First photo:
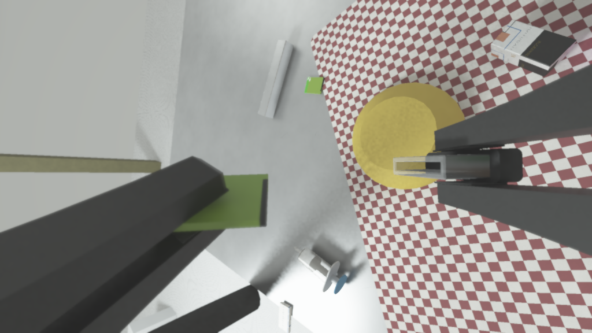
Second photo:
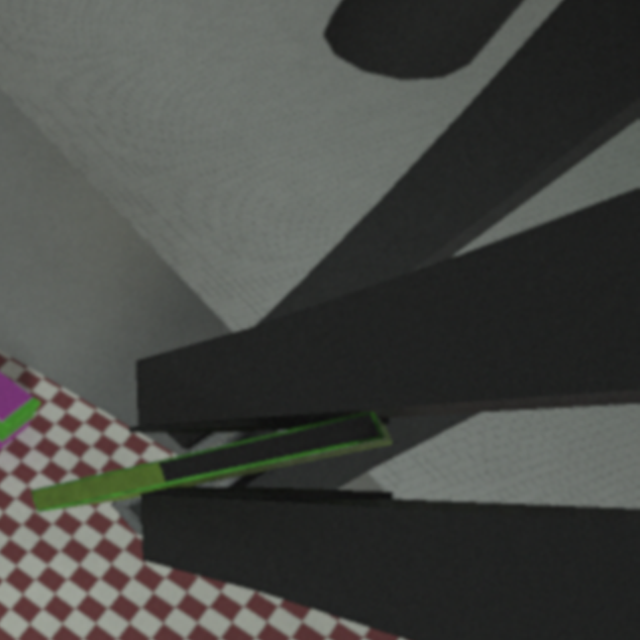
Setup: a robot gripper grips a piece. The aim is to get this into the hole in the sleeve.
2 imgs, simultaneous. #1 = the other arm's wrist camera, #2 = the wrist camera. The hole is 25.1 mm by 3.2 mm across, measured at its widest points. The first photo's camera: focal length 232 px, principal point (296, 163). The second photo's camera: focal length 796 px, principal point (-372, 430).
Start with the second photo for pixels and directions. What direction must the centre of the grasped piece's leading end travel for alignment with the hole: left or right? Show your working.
Leading end at (244, 465), hole at (200, 468)
Gap along the axis ≈ 49.5 mm
Pushed straight in, it lands at (293, 462)
Its miss has a component of 92.4 px right
Scale that way ≈ 7.88 px/mm
Offset = 92.4 / 7.88 = 11.7 mm
=> left

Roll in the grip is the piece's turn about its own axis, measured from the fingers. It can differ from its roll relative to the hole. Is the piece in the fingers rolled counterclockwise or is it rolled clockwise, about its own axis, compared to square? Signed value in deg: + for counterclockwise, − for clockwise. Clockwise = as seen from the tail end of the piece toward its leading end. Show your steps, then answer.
Across its leading end, its midline runs from (241, 455) to (247, 474)
Square in the fingers, that would run from (244, 455) to (244, 474)
So it's rolled about 15° counterclockwise
=> 15

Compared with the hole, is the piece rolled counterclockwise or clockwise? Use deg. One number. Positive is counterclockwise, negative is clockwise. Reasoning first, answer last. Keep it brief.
Across its leading end, its midline runs from (241, 455) to (247, 474)
Matched to the hole, that would run from (236, 457) to (252, 472)
So it's rolled about 24° clockwise
=> -24

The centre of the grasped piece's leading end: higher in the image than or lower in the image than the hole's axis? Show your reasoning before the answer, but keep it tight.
Leading end at (244, 465), hole at (200, 468)
Gap along the axis ≈ 49.5 mm
Pushed straight in, it lands at (293, 462)
Its miss has a component of 6.3 px up in the image
Scale that way ≈ 6.29 px/mm
Offset = 6.3 / 6.29 = 1.0 mm
=> higher

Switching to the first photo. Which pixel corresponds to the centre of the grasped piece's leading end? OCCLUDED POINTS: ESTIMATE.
(267, 196)

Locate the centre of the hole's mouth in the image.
(413, 166)

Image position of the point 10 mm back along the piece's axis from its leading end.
(231, 197)

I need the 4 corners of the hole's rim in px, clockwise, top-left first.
(395, 161), (439, 161), (439, 173), (395, 170)

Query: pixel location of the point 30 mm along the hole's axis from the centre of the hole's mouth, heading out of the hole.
(327, 169)

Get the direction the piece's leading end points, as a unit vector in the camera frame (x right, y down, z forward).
[1.00, -0.03, 0.09]

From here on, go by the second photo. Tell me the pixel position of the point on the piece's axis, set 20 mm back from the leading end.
(211, 466)

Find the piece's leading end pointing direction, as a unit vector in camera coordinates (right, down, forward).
[0.70, 0.02, 0.71]

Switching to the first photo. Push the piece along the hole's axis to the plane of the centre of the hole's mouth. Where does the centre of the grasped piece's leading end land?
(433, 189)
